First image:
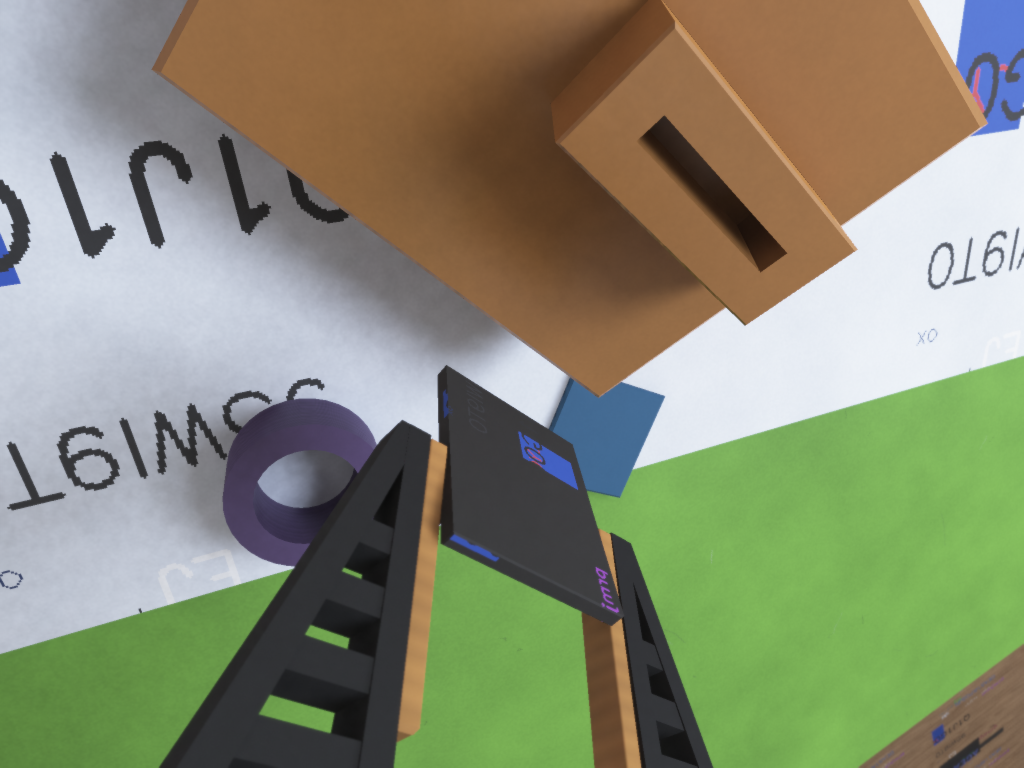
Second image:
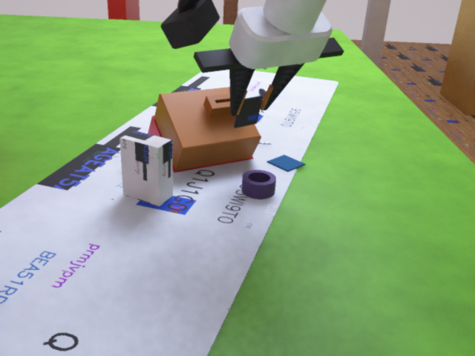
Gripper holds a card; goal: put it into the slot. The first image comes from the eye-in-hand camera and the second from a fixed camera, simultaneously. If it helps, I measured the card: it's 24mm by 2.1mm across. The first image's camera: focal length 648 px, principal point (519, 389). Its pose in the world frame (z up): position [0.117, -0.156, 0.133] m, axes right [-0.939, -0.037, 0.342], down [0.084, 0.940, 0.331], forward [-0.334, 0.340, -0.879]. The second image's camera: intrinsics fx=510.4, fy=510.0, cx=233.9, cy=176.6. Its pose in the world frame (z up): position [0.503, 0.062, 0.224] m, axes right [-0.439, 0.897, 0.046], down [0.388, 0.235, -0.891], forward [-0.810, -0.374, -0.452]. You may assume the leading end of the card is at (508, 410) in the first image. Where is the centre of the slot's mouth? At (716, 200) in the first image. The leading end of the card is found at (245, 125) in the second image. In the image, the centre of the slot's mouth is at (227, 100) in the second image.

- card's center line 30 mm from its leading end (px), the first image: (536, 569)
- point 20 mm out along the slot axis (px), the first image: (761, 294)
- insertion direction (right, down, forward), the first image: [0.00, -0.68, 0.73]
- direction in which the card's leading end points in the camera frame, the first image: [-0.12, -0.54, 0.83]
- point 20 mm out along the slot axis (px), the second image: (232, 86)
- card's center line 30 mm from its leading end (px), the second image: (250, 99)
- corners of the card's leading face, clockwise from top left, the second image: (233, 127), (255, 122), (256, 123), (234, 128)
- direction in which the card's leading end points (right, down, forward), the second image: [-0.15, 0.71, 0.69]
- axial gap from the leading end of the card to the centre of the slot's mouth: 7 mm
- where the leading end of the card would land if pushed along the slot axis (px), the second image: (243, 130)
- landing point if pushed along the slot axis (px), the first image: (508, 377)
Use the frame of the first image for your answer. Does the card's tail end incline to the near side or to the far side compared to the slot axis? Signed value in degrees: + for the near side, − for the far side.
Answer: 8
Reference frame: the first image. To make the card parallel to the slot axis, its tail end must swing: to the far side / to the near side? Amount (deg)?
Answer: far side, 8°
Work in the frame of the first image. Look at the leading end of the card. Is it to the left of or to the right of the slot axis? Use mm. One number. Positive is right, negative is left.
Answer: -32
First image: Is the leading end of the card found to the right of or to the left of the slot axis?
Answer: left
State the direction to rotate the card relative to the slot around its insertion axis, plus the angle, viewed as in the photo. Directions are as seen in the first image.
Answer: clockwise, 3°
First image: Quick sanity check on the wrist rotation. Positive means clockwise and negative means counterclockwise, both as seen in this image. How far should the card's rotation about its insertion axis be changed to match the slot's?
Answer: 3°
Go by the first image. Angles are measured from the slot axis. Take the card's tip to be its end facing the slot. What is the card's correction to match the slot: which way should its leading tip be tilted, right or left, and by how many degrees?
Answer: Right, 8 degrees
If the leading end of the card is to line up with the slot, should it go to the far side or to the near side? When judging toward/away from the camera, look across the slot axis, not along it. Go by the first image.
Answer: near side
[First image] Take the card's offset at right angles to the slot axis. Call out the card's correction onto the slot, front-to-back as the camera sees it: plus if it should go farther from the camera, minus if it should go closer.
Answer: -23 mm
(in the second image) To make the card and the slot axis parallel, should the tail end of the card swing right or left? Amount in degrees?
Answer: right, 9°
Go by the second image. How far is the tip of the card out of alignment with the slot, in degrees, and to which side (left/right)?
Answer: 9 degrees, right
